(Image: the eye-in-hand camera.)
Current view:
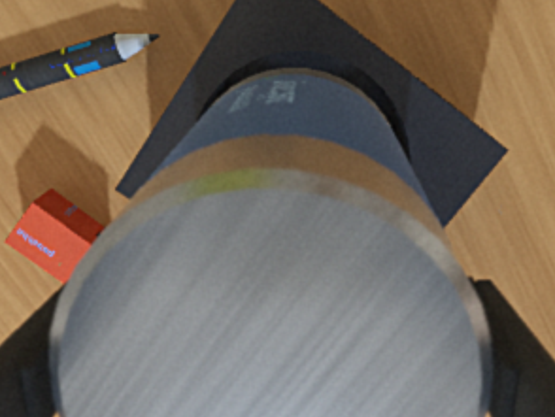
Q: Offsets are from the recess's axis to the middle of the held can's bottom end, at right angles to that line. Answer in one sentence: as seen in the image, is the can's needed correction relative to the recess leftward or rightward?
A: Its needed correction is rightward.
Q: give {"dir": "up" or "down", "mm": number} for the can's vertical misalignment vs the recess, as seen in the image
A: {"dir": "down", "mm": 1.0}
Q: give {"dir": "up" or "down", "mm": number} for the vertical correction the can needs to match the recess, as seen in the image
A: {"dir": "up", "mm": 1.0}
